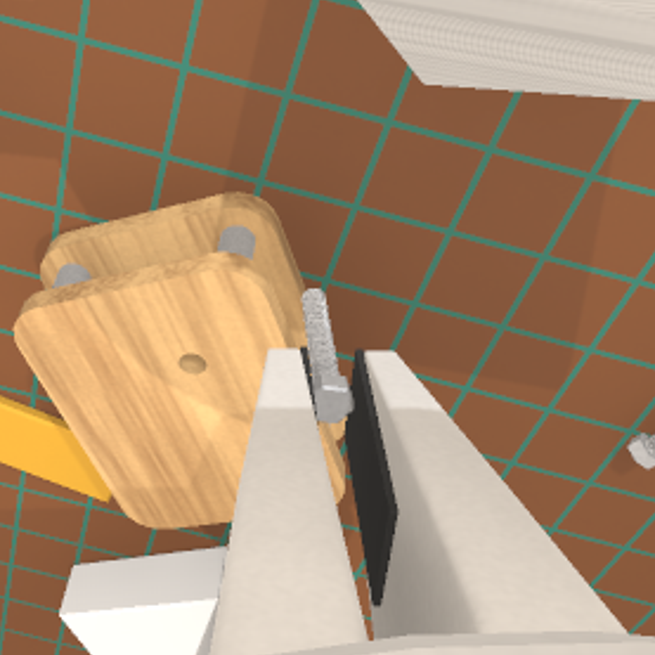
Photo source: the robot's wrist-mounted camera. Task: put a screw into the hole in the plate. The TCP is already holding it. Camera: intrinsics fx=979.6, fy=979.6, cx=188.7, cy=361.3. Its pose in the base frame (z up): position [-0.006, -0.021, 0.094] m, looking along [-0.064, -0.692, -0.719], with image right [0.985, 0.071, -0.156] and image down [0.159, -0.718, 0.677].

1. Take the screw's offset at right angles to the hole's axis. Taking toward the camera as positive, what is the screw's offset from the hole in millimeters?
16.9 mm
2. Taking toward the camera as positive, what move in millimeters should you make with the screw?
-16.9 mm
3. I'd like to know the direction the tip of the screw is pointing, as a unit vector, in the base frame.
[-0.12, -0.17, -0.98]
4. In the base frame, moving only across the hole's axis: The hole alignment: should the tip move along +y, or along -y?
-y
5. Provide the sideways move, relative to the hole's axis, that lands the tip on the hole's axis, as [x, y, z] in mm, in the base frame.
[-14.3, -16.8, 0.0]
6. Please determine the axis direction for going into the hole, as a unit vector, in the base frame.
[0.00, 0.00, -1.00]
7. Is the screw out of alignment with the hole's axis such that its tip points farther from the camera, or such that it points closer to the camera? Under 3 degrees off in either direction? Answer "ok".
Farther
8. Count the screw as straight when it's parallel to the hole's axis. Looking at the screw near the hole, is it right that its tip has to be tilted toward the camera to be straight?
Yes
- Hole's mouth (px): [192, 364]
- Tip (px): [313, 297]
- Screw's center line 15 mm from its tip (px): [324, 366]
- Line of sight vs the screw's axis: 30.9 degrees
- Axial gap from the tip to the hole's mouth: 0.23 cm
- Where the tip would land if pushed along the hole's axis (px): [314, 286]
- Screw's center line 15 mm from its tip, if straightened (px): [304, 381]
